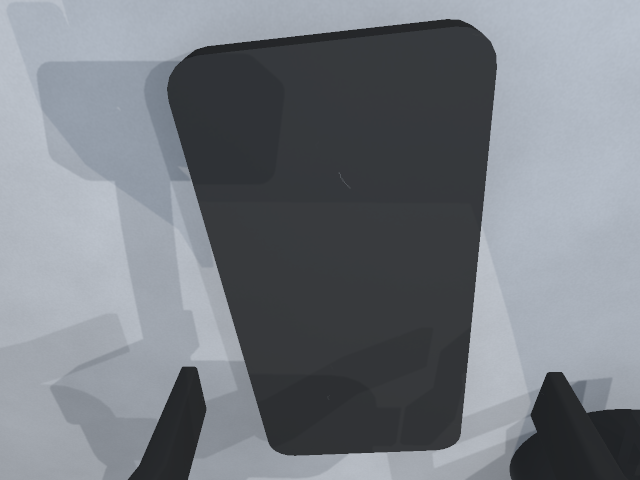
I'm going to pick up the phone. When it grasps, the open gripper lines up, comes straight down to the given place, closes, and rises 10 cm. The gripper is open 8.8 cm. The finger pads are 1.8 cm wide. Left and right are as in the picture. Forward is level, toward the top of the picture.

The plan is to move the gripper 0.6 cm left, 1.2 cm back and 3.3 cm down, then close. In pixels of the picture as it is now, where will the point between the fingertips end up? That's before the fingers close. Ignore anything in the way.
(343, 334)

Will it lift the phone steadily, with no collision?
Yes.

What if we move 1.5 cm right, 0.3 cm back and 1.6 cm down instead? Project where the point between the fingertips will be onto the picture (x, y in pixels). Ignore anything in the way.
(417, 355)

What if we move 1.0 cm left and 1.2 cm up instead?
(331, 433)

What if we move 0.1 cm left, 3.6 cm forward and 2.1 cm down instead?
(368, 236)
